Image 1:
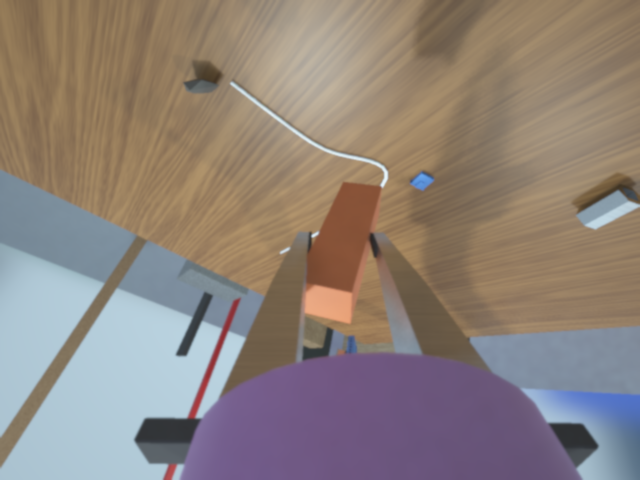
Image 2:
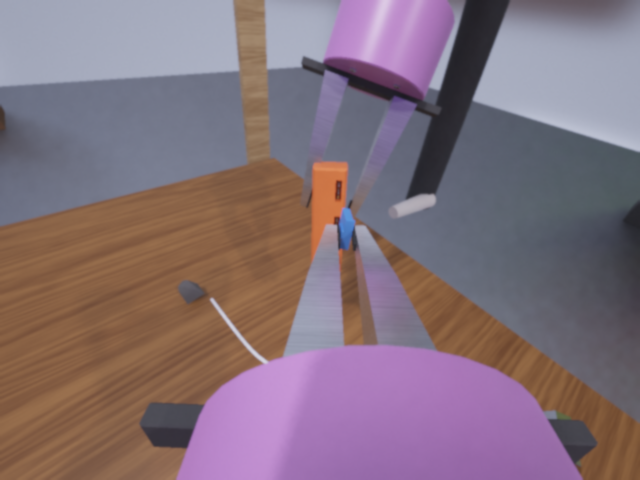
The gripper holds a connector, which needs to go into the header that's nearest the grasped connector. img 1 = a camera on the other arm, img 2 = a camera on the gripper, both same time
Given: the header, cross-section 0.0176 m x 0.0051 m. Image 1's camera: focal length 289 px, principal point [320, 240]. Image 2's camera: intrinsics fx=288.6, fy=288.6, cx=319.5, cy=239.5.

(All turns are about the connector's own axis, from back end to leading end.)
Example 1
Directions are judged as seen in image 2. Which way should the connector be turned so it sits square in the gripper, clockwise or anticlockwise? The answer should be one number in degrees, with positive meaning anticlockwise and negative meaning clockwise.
+8
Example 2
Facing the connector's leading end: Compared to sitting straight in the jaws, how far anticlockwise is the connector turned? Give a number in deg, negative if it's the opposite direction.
+8
